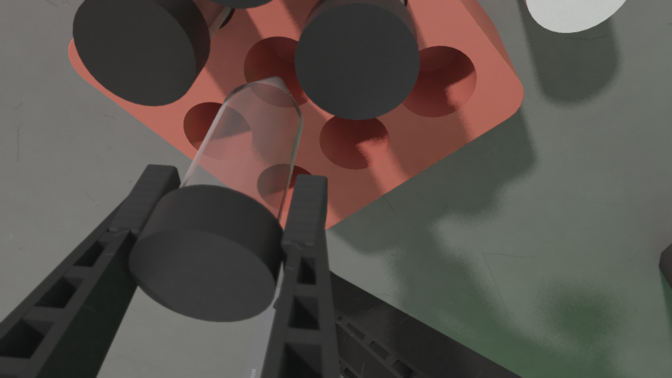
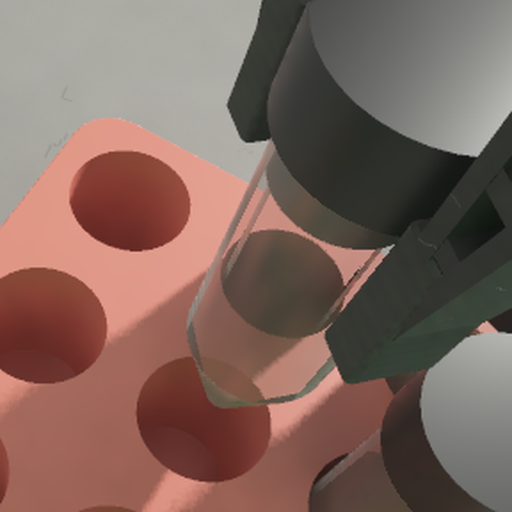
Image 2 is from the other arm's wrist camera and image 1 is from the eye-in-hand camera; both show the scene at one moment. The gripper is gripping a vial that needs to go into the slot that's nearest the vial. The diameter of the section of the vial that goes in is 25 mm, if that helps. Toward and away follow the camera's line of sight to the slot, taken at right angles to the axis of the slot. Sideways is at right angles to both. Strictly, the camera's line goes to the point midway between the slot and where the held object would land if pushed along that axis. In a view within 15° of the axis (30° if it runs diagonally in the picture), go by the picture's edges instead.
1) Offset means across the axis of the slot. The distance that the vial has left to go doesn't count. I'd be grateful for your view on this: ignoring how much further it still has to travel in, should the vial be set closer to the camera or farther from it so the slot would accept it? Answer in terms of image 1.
farther
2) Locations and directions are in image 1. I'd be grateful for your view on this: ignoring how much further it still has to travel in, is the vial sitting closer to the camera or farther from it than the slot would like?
closer
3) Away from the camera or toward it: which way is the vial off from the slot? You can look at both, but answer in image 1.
toward
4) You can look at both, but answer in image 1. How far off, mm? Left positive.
0.9 mm
